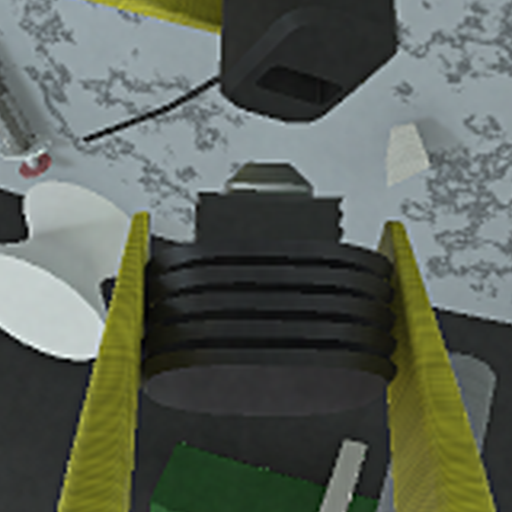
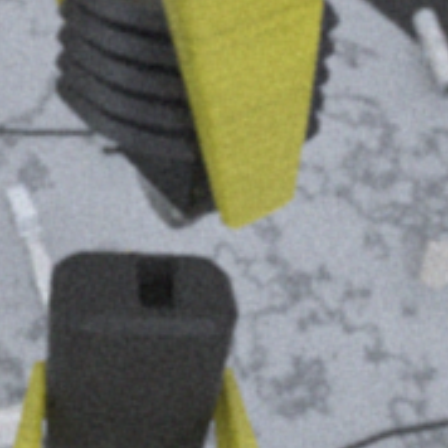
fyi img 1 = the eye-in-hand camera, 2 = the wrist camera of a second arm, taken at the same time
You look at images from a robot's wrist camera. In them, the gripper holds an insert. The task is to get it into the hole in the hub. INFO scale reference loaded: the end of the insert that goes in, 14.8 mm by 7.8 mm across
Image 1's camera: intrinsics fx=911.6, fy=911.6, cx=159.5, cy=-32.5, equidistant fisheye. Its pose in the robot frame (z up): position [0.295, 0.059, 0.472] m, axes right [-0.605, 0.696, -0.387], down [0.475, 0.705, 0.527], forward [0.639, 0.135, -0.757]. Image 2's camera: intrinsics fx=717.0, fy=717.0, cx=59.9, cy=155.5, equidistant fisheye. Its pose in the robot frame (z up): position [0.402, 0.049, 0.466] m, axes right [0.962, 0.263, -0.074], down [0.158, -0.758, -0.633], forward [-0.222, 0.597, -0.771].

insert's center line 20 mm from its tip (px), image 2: (185, 102)
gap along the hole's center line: 19.2 mm
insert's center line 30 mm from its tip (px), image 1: (266, 339)
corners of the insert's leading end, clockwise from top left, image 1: (244, 162), (292, 163), (289, 175), (242, 173)
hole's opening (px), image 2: (159, 282)
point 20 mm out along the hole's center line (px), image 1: (300, 183)
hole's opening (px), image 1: (299, 86)

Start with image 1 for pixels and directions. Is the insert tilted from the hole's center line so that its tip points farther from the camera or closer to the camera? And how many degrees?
closer, 1°
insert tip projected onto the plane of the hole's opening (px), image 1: (268, 73)
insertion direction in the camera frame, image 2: [-0.04, 0.88, 0.47]

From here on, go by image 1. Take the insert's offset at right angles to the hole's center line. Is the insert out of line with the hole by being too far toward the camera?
Yes

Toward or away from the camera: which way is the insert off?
Toward the camera
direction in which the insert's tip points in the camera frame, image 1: [0.06, -0.77, 0.63]
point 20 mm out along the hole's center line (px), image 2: (172, 190)

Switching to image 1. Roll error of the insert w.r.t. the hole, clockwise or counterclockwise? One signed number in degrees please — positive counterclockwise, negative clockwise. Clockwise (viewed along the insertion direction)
24
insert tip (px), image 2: (171, 216)
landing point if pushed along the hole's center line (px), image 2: (158, 306)
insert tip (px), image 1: (267, 168)

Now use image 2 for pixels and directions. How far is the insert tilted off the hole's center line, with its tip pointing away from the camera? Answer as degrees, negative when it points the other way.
-1
